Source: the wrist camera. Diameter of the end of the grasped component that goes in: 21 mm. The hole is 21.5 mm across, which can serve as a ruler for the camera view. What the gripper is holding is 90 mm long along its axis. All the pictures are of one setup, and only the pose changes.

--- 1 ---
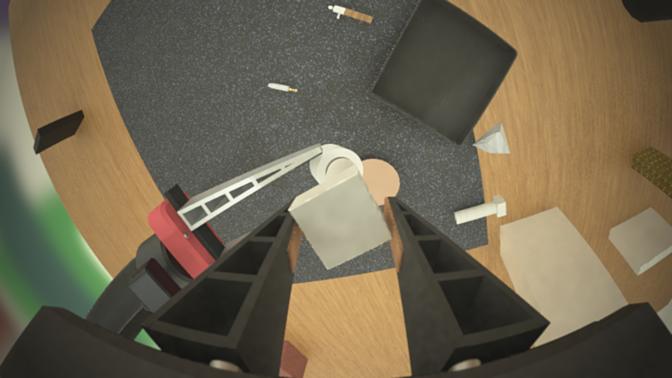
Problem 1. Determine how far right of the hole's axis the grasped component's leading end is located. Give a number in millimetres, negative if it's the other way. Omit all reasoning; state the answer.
0.1

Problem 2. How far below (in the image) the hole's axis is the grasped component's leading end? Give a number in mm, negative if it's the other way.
0.1
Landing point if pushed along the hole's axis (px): [340, 172]

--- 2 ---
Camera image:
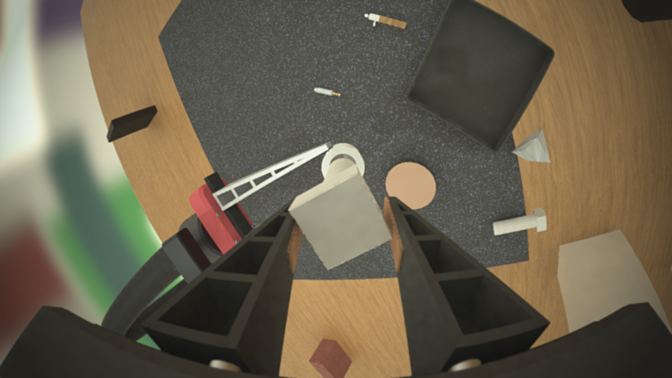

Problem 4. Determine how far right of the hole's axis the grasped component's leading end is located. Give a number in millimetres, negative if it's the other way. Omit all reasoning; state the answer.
0.0

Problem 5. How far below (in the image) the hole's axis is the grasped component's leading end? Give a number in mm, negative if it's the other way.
0.0
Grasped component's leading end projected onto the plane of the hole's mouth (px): [343, 167]

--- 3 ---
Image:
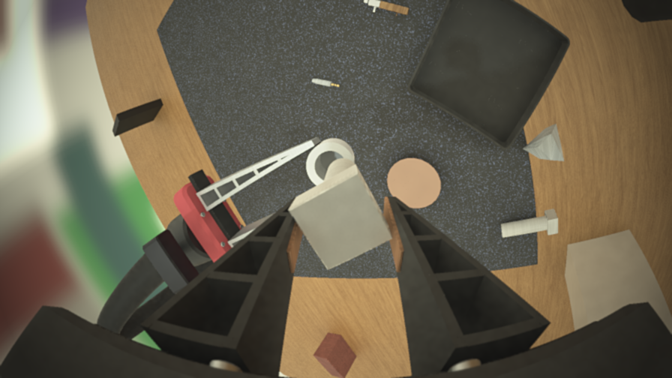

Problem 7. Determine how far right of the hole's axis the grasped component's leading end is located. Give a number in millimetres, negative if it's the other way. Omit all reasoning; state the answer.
8.6

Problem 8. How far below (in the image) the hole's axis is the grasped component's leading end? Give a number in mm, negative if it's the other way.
4.6
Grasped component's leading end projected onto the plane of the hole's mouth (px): [343, 173]
